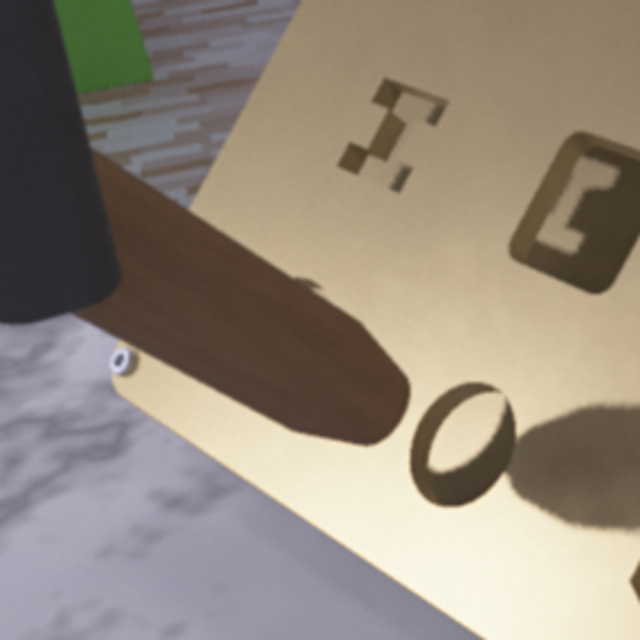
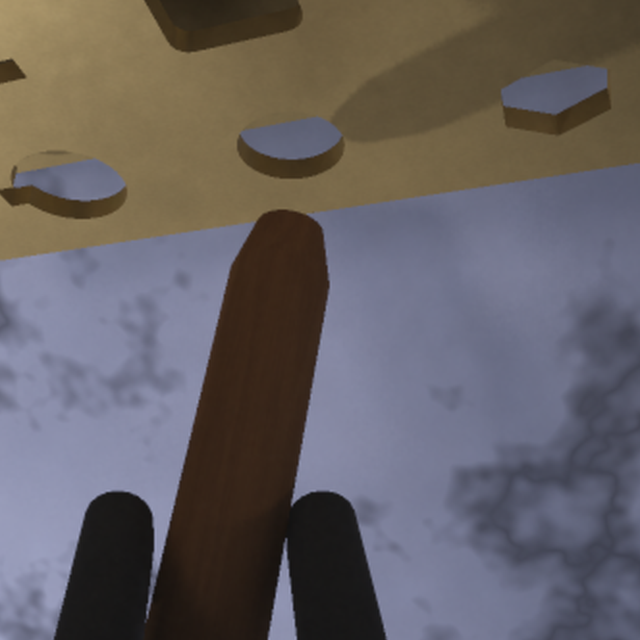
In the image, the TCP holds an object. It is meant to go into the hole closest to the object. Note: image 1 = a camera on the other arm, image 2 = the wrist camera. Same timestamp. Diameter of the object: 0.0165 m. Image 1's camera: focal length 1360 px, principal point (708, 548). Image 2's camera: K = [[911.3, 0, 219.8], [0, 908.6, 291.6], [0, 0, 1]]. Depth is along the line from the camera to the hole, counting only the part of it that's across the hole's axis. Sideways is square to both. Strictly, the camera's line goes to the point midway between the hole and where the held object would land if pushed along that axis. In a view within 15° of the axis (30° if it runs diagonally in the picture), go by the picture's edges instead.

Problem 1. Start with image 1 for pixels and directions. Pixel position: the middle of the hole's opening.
(461, 444)
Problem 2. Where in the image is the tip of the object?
(379, 407)
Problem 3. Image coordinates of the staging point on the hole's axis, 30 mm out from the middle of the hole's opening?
(311, 368)
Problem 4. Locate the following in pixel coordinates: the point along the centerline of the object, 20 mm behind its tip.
(259, 337)
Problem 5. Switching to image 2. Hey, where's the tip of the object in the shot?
(289, 229)
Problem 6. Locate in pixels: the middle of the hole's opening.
(290, 147)
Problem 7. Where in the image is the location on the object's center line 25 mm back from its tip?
(262, 360)
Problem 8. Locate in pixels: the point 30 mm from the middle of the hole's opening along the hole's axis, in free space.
(286, 294)
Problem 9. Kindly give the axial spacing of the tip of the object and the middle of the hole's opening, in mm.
17
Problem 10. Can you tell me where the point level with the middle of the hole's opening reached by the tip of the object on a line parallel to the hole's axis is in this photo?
(291, 148)
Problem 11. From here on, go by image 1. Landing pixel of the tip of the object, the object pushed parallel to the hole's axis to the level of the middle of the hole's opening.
(460, 448)
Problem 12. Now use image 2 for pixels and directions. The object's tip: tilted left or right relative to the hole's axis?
Right
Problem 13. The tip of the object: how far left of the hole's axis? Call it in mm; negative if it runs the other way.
0
